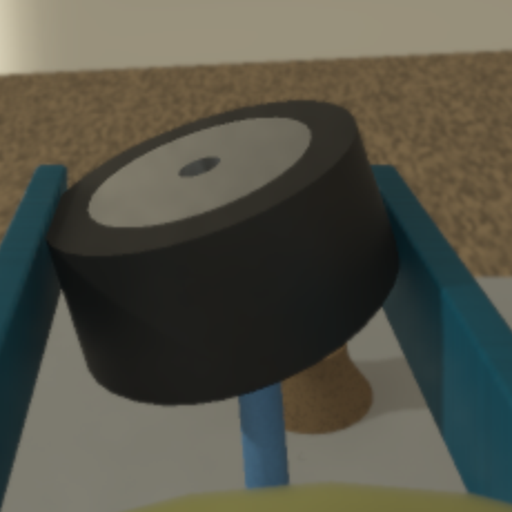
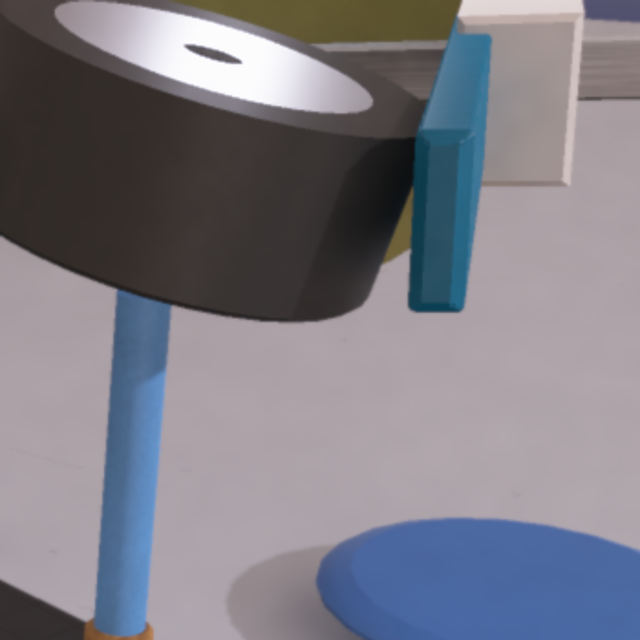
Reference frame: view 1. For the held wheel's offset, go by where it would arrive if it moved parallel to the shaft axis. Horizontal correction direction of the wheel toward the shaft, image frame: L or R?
R
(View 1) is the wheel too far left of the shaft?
yes
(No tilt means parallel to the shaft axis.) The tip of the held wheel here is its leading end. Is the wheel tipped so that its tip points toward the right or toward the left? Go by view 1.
Its tip points toward the right.
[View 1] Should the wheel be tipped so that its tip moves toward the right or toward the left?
Its tip should move toward the left.
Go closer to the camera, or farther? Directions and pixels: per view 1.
Closer.
